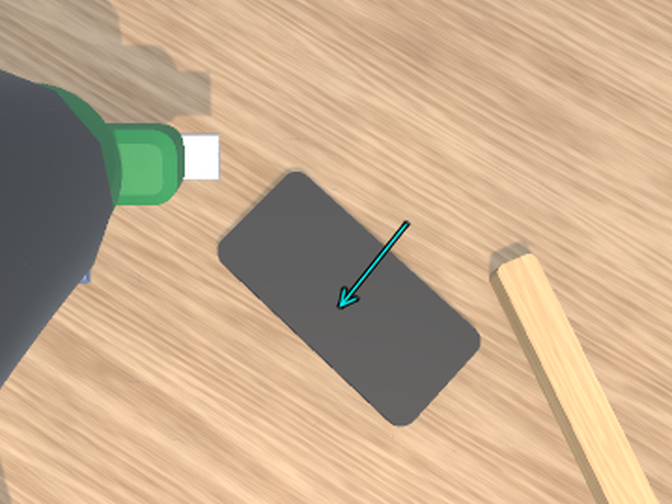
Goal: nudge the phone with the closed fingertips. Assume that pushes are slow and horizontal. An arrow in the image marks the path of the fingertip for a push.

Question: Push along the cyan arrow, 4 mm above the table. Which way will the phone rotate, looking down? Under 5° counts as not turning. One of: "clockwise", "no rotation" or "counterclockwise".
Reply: no rotation
